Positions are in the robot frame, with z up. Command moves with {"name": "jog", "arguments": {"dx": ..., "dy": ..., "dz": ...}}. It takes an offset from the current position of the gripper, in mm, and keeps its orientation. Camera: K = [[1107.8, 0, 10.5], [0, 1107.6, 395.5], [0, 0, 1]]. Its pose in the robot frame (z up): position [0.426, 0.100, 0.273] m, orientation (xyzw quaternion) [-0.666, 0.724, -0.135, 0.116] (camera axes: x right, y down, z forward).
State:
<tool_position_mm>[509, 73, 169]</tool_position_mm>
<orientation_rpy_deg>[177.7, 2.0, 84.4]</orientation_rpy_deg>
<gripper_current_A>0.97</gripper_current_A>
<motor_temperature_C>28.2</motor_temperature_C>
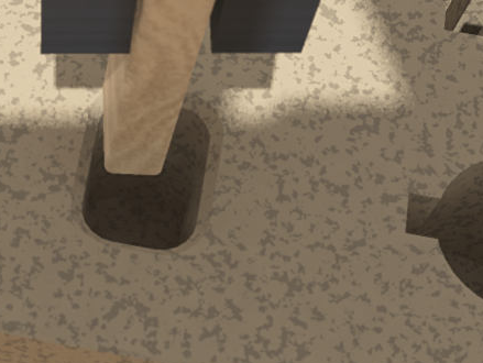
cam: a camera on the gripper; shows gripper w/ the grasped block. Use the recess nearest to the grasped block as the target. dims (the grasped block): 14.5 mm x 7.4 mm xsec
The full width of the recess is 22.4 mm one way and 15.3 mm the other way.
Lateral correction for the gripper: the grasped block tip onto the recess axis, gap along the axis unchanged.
{"name": "jog", "arguments": {"dx": -4, "dy": -2, "dz": 0}}
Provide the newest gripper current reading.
0.97 A
